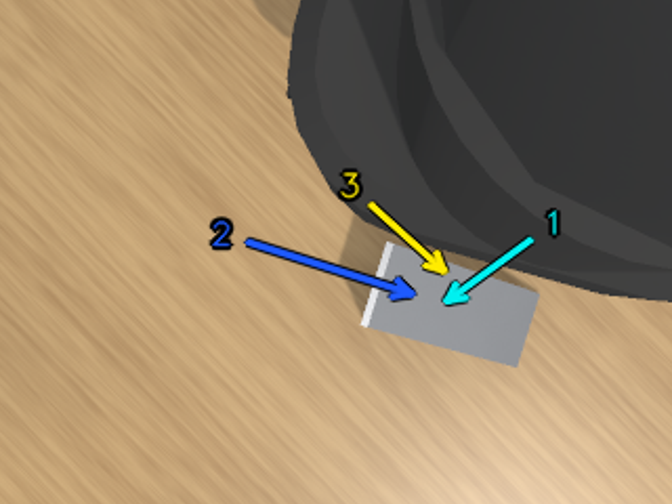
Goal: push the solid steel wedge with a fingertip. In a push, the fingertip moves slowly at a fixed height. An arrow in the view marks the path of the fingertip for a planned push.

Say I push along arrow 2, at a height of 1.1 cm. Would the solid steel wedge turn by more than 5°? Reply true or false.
false
